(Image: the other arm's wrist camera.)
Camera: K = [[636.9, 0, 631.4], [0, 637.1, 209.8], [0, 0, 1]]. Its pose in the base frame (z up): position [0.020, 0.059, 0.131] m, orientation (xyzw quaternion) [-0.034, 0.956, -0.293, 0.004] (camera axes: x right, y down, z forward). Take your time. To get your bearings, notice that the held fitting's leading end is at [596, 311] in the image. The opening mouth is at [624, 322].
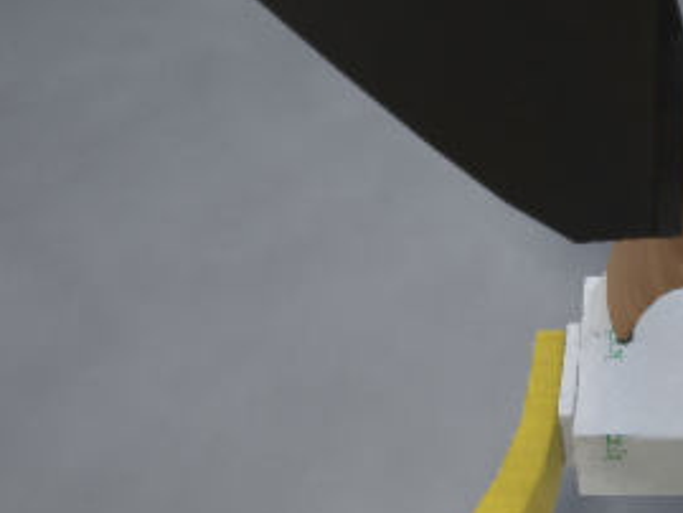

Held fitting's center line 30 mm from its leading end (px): [649, 260]
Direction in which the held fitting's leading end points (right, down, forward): [-0.27, 0.36, 0.89]
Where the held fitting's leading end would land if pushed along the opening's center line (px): [597, 318]
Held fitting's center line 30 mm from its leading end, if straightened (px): [588, 174]

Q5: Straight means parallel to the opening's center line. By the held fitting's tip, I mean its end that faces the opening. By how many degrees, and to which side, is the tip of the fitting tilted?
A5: 14° to the left

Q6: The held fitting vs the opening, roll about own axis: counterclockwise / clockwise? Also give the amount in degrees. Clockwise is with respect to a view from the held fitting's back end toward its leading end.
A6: Counterclockwise, 5 deg

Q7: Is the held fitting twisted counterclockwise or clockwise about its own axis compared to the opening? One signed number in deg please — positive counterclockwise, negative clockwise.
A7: +5

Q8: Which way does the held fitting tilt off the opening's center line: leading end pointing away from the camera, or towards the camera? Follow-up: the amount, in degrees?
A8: Away, 26 deg

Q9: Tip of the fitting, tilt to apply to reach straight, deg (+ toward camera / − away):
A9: 26°

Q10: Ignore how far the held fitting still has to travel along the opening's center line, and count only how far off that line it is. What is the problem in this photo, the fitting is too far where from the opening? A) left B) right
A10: A

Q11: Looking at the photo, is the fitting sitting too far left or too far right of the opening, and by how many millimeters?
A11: Too far left, 4.6 mm

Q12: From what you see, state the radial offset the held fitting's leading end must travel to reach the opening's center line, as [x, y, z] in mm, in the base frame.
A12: [-4.7, 0.4, 0.3]

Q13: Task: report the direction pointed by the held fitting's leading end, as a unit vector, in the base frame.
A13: [0.27, -0.18, -0.94]

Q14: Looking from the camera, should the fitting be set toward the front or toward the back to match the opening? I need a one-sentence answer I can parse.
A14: It should be set toward the front.
